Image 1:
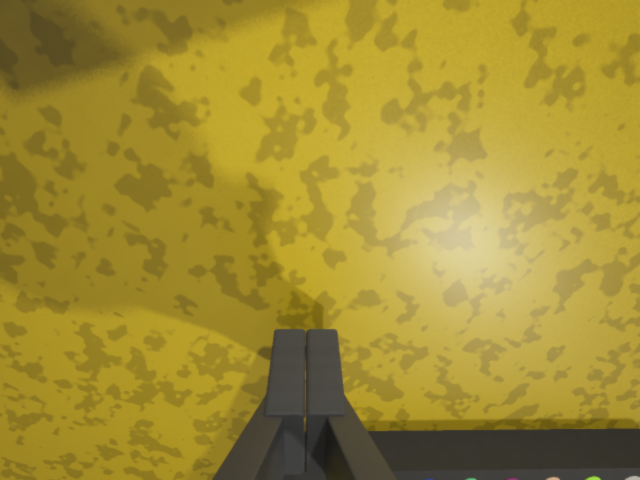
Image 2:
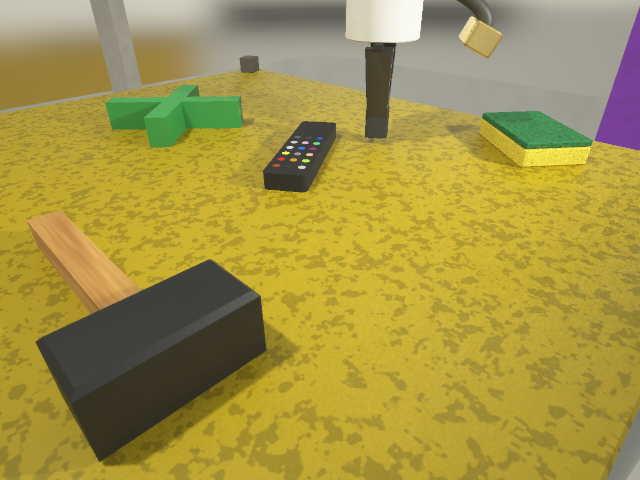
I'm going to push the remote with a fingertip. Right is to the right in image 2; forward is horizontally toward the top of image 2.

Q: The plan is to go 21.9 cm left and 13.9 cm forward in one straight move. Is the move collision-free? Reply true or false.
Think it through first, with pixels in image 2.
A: Path of the gripper's tip: (376, 135) to (210, 104)
Height above the table: 0.8 cm to 0.8 cm
After 3.9 cm, a finger hits the remote at (335, 131).
Answer: false
